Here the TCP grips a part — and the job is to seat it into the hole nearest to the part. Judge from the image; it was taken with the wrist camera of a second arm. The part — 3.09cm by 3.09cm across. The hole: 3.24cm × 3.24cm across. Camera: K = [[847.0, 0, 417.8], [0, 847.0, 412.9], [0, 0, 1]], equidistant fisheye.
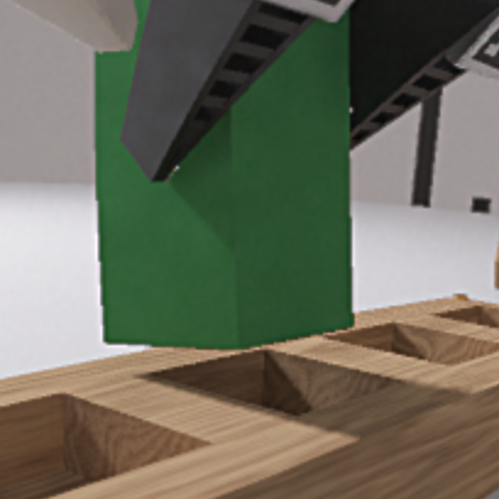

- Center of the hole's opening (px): (278, 377)
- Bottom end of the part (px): (229, 335)
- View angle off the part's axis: 84 degrees
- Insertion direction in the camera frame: [-0.10, 0.96, 0.27]
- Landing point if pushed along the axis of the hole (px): (228, 372)
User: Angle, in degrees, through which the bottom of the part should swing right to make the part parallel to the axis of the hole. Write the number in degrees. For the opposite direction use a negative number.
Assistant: -6
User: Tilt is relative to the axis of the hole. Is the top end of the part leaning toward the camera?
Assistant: No
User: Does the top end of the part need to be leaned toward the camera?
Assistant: Yes
